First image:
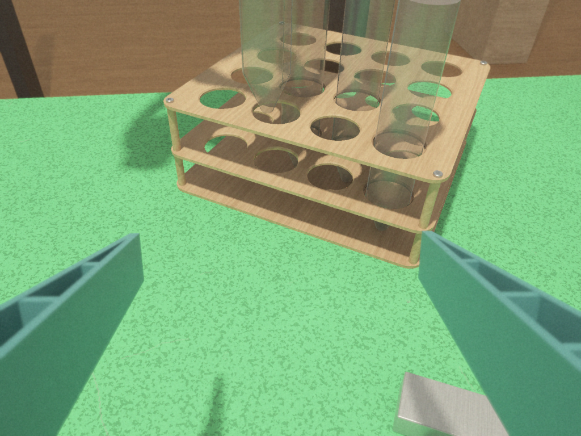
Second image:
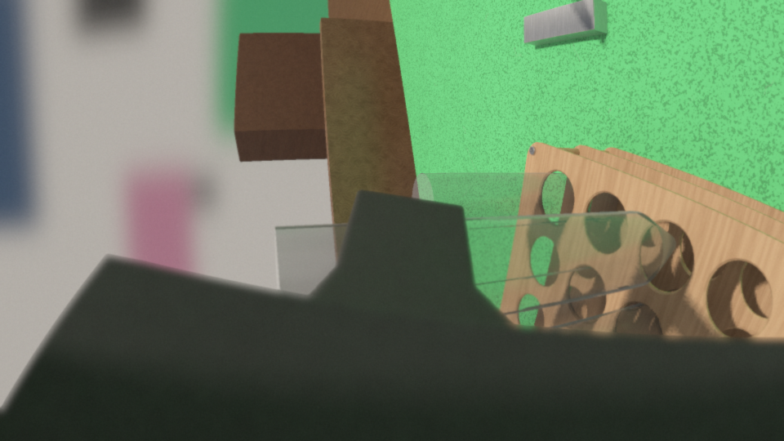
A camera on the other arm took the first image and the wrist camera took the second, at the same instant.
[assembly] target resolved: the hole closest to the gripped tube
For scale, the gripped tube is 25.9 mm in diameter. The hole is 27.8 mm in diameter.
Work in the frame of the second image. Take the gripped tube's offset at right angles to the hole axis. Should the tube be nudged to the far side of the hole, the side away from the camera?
Yes
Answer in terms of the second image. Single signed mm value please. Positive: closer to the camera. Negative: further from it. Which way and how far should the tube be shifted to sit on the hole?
-5.9
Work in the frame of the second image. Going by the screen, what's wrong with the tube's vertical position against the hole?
It's high
